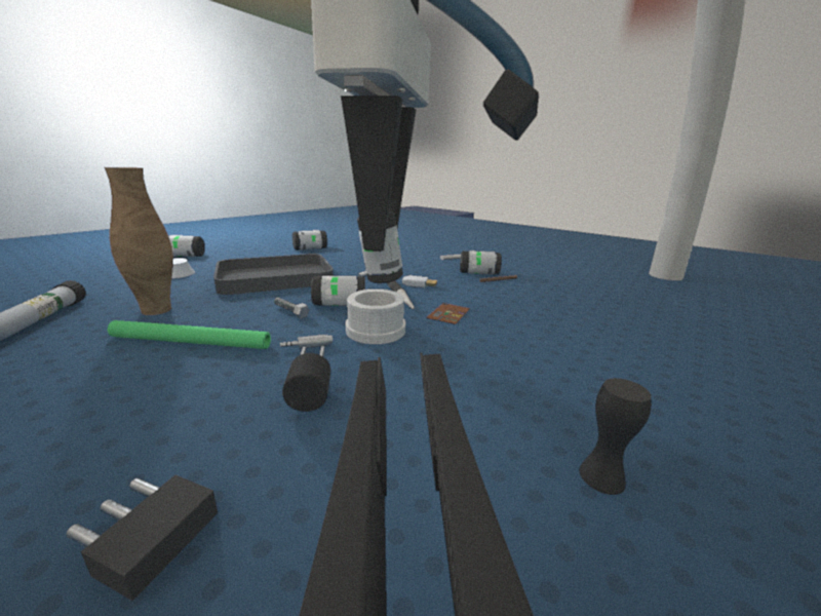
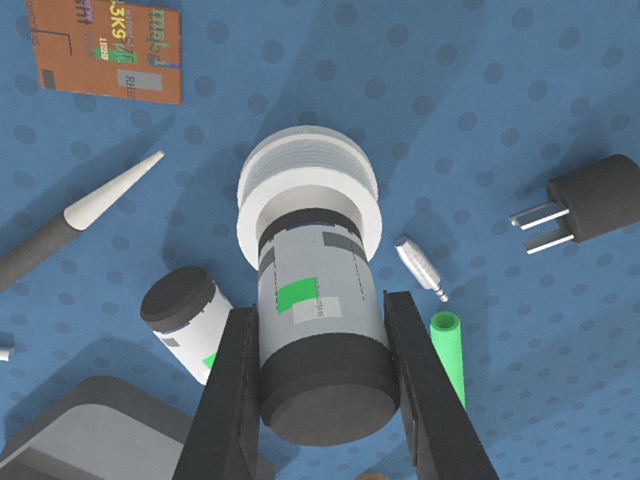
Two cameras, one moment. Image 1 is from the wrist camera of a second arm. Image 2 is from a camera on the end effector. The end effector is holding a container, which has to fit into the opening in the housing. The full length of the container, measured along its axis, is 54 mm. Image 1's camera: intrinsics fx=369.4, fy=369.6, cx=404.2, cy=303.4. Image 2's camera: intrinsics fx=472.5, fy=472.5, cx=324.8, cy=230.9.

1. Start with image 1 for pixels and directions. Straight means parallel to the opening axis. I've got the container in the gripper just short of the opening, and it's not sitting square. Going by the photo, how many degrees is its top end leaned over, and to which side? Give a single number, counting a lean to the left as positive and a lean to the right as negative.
9°
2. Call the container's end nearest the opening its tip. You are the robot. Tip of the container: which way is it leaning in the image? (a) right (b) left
a
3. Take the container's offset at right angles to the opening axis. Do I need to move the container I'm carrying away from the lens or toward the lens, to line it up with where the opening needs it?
I need to move it away from the lens.
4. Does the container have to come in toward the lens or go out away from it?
out
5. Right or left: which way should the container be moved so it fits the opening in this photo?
left
